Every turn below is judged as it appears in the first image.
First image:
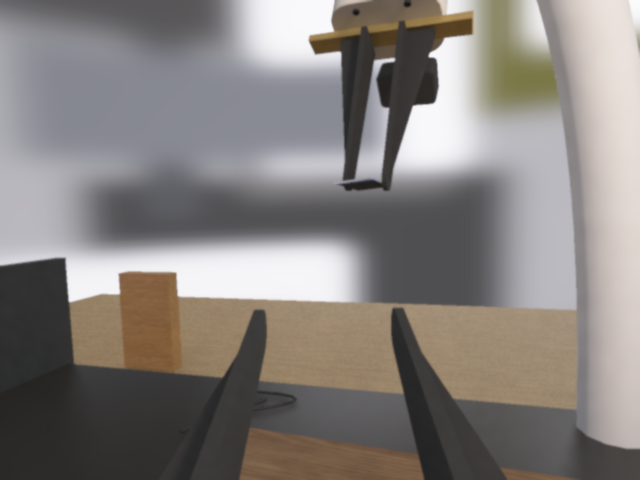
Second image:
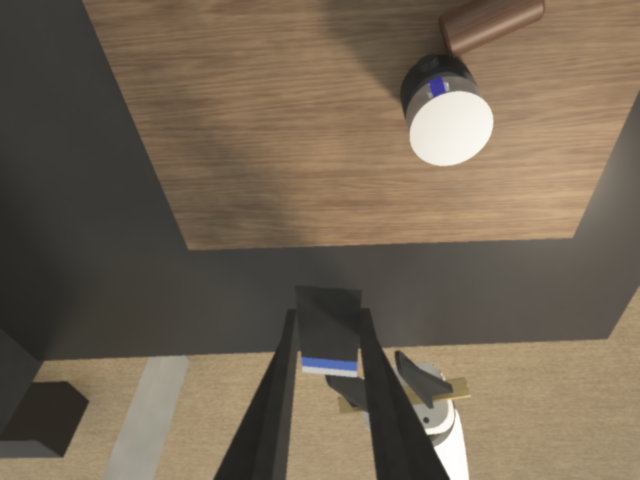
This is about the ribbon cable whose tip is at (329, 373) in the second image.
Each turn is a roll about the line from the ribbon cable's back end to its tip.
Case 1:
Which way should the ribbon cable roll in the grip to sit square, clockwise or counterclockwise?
clockwise
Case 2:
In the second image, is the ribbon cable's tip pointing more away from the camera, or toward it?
away
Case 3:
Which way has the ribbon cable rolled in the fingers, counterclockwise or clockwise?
counterclockwise
